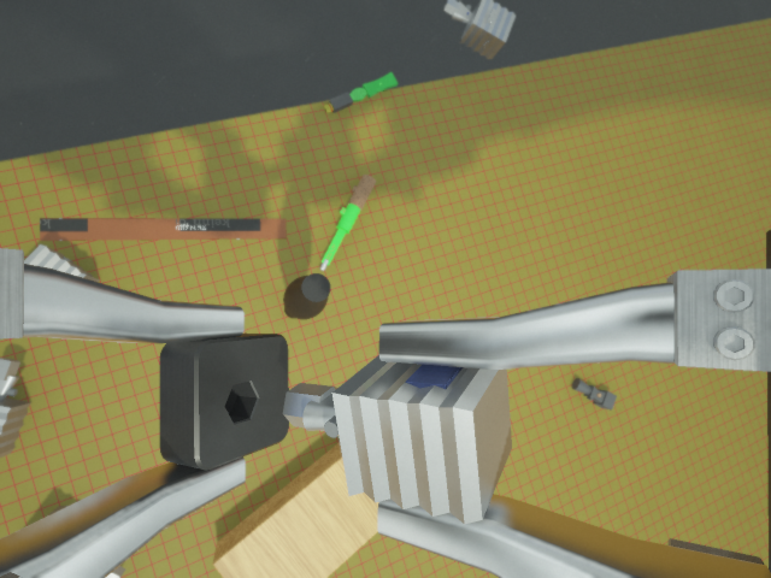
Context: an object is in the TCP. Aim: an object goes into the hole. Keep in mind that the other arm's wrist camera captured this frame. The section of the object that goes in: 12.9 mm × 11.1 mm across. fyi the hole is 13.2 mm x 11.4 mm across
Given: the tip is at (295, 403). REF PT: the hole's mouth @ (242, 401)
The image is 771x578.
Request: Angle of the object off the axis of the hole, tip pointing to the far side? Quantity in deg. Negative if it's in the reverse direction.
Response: -2
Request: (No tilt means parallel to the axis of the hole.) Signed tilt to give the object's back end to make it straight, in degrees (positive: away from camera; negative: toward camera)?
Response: -2°
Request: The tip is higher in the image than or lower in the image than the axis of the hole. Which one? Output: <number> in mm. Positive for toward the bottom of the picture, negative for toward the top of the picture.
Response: -1.1
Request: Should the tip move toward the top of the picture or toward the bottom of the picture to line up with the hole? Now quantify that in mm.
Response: Down, 1.1 mm
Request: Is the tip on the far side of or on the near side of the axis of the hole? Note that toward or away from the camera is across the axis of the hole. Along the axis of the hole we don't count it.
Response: Far side
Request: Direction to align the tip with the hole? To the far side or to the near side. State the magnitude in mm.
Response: Near side, 5.5 mm
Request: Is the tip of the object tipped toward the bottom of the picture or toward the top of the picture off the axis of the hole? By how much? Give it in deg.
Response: Up, 1°
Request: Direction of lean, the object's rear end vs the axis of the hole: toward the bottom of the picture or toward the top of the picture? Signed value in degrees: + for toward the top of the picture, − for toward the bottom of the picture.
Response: -1
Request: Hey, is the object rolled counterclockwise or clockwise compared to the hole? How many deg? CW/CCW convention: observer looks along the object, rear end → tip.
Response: Counterclockwise, 16°
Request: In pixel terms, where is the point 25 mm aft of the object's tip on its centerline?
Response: (367, 414)
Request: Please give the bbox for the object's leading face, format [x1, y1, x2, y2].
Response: [283, 384, 307, 423]
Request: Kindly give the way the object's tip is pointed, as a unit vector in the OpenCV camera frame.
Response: [-0.88, 0.00, 0.47]
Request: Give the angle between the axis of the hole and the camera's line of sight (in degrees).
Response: 45°
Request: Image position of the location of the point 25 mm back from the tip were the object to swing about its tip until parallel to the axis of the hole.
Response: (365, 411)
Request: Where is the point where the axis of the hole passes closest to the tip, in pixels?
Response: (282, 406)
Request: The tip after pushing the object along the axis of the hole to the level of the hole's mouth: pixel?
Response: (256, 399)
